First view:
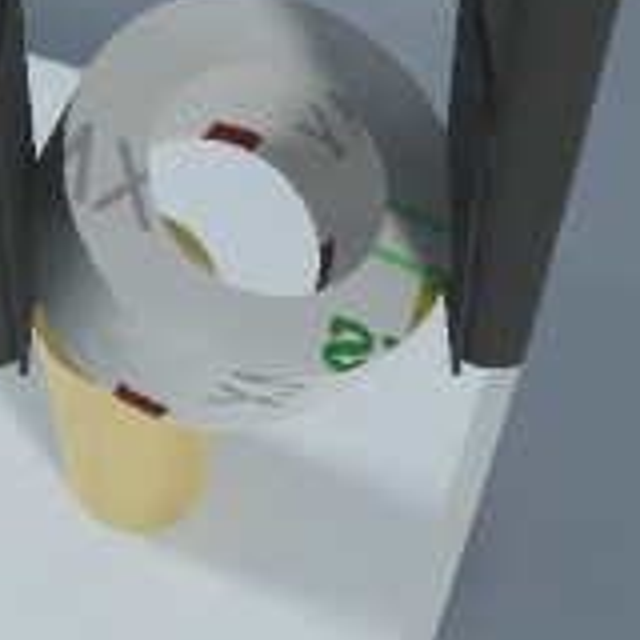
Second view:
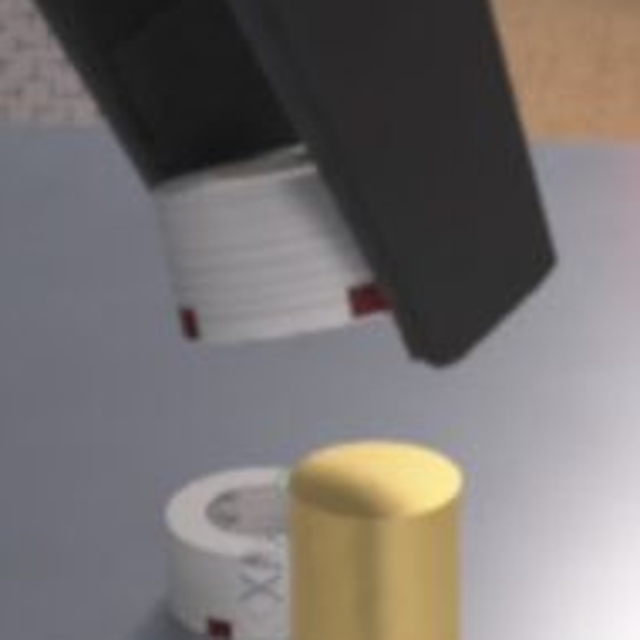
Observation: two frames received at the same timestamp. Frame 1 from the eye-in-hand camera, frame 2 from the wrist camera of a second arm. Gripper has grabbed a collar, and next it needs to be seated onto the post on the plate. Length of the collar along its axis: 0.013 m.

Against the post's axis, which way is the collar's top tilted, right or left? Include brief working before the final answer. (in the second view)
Leading end at (334, 301)
10 mm back along its center line: (312, 192)
If it were straight, that would be at (333, 195)
The difference has a component of 21.4 px left
At about 11.16 px/mm, that's 21.4 / 11.16 = 1.9 mm
Its top leans asin(1.9 / 10) = 11° that way, so its leading end points right
=> left
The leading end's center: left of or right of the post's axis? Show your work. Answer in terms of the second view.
Leading end at (334, 301), post at (374, 479)
Gap along the axis ≈ 14.5 mm
Pushed straight on, it lands at (336, 452)
Its miss has a component of 37.3 px left
Scale that way ≈ 11.12 px/mm
Offset = 37.3 / 11.12 = 3.4 mm
=> left
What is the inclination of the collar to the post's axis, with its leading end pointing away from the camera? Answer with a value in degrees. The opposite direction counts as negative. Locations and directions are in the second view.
-12
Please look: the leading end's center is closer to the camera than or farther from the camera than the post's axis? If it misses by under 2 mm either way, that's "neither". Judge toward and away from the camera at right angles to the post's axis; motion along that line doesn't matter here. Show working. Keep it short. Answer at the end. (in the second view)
The second view: leading end at (334, 301), post at (374, 479)
The first view: leading end at (210, 245), post at (125, 296)
Let g be the gap along the axis, d the offset away from the second view's camera, and s the offset to the right in the second view
s ≈ -3.4 mm
In the second view it looks 15.5 mm out along the axis: 0.9 g + 0.43 d = 15.5
In the first view it looks 3.3 mm out along the axis: 0.33 g - 0.66 d - 0.67 s = 3.3
Solving: g = 14.5 mm, d = 5.7 mm
=> farther
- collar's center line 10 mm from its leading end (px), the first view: (254, 193)
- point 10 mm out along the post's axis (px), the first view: (122, 252)
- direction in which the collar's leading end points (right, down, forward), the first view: [-0.32, 0.30, 0.90]
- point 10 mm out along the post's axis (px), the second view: (373, 373)
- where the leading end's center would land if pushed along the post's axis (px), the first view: (207, 309)
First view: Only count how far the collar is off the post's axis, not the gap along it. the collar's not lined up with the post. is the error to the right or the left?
to the right
